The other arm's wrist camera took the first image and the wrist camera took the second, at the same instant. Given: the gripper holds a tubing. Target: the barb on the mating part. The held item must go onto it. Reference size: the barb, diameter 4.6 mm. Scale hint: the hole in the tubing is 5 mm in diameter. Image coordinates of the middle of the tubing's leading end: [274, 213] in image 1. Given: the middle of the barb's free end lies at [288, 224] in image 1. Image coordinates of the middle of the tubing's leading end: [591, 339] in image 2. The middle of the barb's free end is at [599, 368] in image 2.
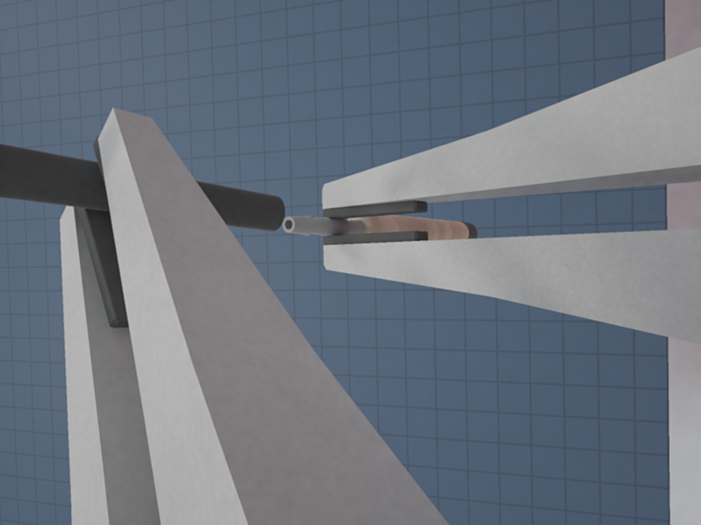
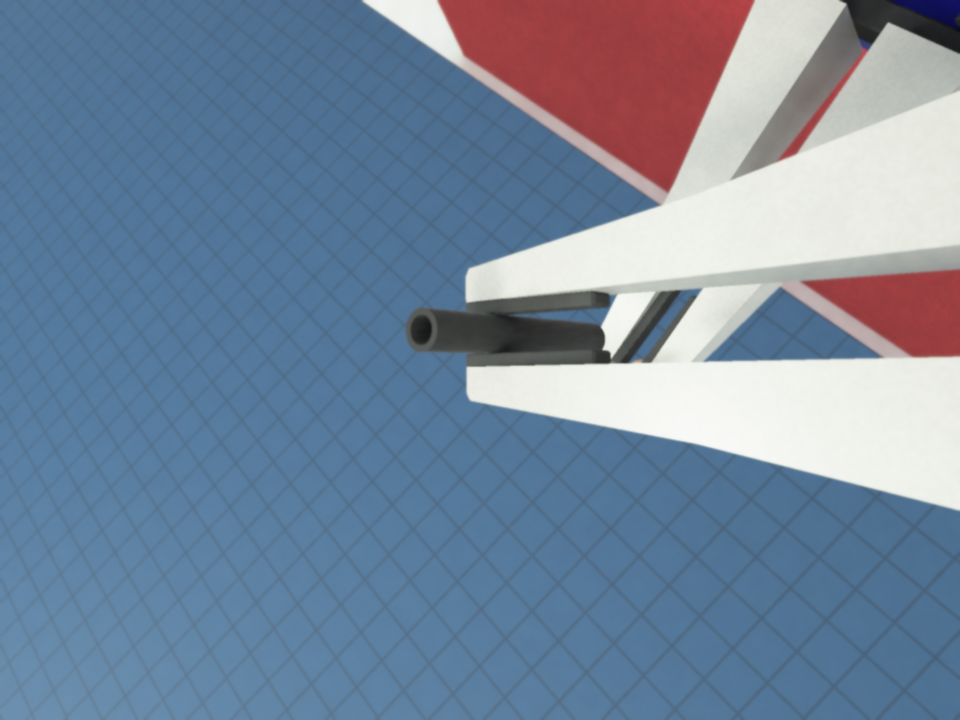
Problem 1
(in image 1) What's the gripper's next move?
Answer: Swing the tubing's tail end 4° down in the image and 9° toward the camera, pivoting on its leading end. Shift the tubing 2.1 mm down in the image and 5.7 mm away from the camera. Then push it straight on.
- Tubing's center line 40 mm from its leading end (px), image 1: [59, 180]
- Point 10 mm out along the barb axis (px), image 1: [257, 222]
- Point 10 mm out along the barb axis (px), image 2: [582, 365]
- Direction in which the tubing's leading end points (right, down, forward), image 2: [0.65, 0.01, 0.76]
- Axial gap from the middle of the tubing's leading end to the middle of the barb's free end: 11.1 mm
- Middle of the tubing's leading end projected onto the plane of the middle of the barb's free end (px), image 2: [610, 344]
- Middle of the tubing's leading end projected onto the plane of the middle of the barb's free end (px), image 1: [309, 216]
